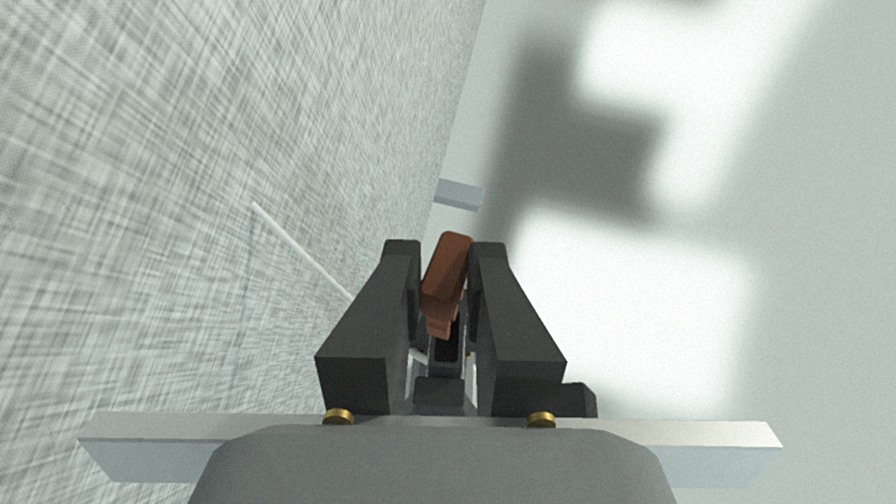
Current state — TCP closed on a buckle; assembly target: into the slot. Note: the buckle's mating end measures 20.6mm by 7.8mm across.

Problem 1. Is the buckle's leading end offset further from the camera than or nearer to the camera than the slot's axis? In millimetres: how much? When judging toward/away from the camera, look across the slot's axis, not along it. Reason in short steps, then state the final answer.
Tip at [445, 314], slot at [447, 334]
Gap along the axis ≈ 14.4 mm
Pushed straight in, it lands at [444, 329]
Its miss has a component of 5.4 px further from the camera
Scale that way ≈ 2.39 px/mm
Offset = 5.4 / 2.39 = 2.3 mm
Answer: 2.3 mm further

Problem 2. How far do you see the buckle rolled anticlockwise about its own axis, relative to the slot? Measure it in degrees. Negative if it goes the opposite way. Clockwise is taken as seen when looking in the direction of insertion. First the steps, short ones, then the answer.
Across its tip, its midline runs from [435, 311] to [455, 317]
Matched to the slot, that would run from [434, 313] to [456, 314]
So it's rolled about 15° clockwise
Answer: -15

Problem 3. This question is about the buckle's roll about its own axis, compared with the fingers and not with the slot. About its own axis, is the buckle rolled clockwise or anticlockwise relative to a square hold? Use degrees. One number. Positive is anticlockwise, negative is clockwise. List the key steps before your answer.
Across its tip, its midline runs from [435, 311] to [455, 317]
Square in the fingers, that would run from [434, 313] to [456, 314]
So it's rolled about 17° clockwise
Answer: -17

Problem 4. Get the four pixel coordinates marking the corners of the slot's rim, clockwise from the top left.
[437, 308], [460, 309], [457, 363], [433, 361]

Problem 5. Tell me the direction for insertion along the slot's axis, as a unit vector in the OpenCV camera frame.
[-0.04, 0.54, 0.84]

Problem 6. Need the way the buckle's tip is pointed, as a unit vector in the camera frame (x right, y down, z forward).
[-0.04, 0.54, 0.84]

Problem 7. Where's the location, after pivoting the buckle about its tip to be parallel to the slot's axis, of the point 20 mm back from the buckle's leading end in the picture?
[446, 288]
